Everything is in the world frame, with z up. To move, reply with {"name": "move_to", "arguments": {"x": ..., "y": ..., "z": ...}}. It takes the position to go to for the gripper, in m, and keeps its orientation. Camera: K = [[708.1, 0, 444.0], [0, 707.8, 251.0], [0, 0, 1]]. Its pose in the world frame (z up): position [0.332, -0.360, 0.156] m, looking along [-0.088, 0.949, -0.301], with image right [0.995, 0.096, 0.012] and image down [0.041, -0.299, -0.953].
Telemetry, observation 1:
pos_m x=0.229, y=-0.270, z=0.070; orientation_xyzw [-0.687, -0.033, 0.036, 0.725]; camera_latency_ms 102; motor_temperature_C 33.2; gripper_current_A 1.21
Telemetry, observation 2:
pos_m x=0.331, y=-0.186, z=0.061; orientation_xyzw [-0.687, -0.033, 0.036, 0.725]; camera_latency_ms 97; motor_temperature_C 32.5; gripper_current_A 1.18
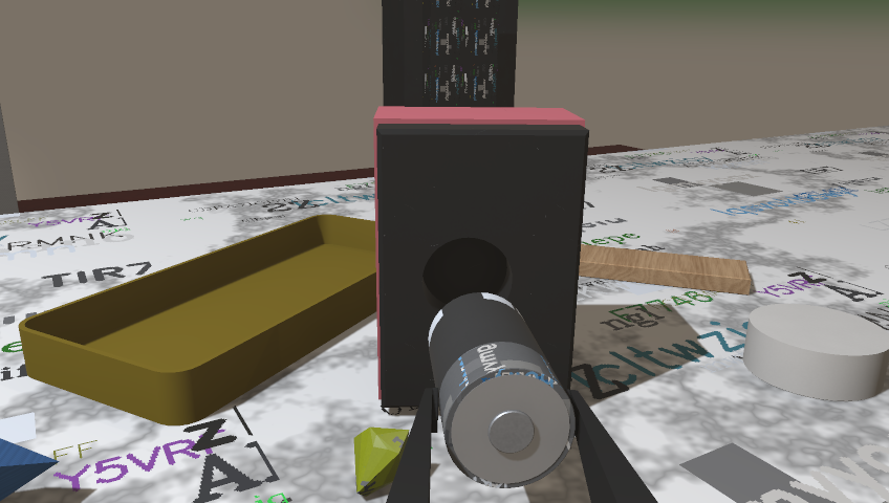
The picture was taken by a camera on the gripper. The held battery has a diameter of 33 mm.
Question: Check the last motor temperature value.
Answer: 32.5 C
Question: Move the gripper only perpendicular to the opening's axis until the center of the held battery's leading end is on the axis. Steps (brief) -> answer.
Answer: Now at x=0.331, y=-0.186, z=0.061
Move by x=0.000, y=0.000, z=0.004
x: 0.331 + 0.000 = 0.331
y: -0.186 + 0.000 = -0.186
z: 0.061 + 0.004 = 0.065
=> {"name": "move_to", "arguments": {"x": 0.331, "y": -0.186, "z": 0.065}}
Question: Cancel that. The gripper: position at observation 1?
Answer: x=0.229, y=-0.270, z=0.070
